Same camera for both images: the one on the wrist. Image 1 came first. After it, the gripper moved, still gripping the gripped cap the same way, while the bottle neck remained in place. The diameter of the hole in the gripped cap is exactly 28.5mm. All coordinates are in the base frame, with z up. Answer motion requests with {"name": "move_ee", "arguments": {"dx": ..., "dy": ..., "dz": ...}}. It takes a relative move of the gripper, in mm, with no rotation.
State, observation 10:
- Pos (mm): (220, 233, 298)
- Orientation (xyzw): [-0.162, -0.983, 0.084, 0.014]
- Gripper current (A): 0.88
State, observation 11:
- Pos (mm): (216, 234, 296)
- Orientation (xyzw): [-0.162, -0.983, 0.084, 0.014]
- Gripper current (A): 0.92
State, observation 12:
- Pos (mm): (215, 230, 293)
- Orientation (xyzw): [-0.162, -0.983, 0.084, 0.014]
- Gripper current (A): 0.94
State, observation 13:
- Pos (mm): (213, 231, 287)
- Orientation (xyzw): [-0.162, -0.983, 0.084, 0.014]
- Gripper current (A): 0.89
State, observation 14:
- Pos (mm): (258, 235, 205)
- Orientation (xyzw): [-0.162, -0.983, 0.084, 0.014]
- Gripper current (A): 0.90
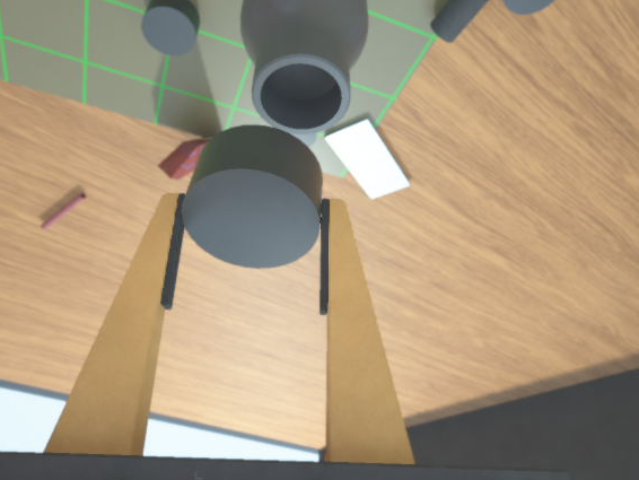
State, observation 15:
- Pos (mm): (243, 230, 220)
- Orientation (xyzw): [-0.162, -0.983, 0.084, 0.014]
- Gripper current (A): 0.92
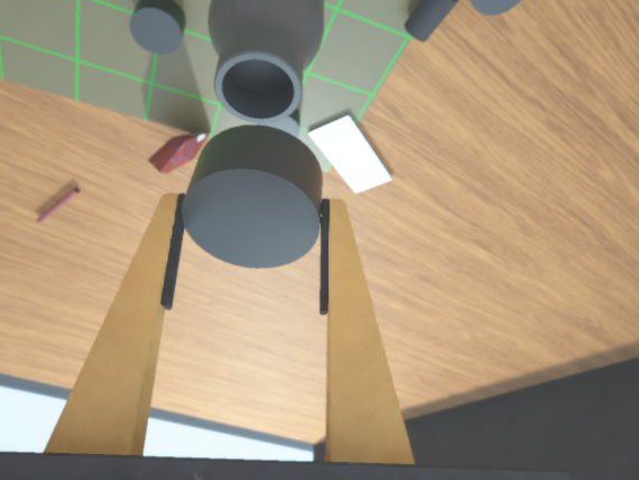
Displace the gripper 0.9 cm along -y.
{"name": "move_ee", "arguments": {"dx": 0, "dy": -9, "dz": 0}}
